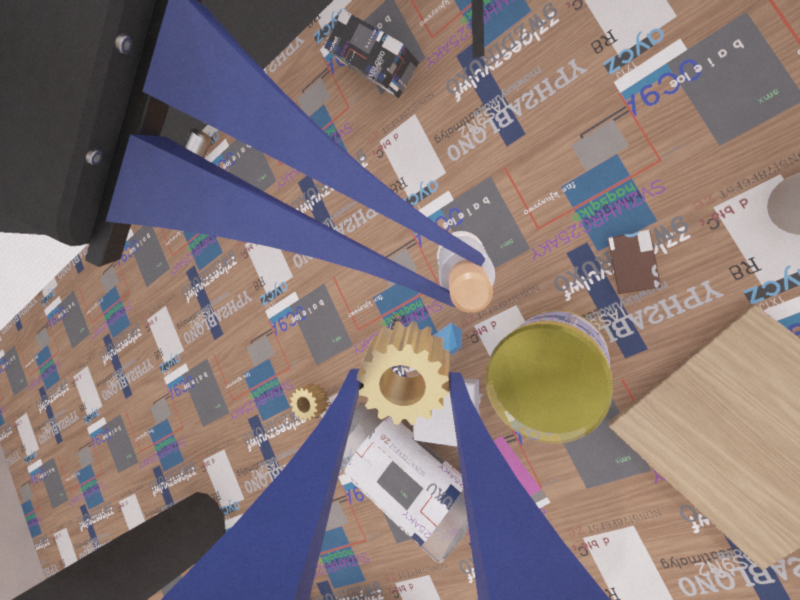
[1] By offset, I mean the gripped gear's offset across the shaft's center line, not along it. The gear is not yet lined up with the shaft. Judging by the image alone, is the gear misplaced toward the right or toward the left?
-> Toward the left

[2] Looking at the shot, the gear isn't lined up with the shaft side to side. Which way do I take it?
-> Right

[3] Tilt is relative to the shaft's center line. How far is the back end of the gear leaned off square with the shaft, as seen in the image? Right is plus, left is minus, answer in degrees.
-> -3°

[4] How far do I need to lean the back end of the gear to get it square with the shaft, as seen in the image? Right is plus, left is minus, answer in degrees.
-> 3°

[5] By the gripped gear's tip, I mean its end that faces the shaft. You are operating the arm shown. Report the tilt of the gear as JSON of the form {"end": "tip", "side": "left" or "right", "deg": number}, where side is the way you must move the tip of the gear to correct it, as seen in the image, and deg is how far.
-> {"end": "tip", "side": "left", "deg": 3}

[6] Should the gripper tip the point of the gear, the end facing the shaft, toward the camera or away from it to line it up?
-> Away from it

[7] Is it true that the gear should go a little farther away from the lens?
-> No

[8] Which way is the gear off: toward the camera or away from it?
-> Away from the camera, 22 mm.

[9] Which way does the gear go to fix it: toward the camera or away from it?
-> Toward the camera, 22 mm.
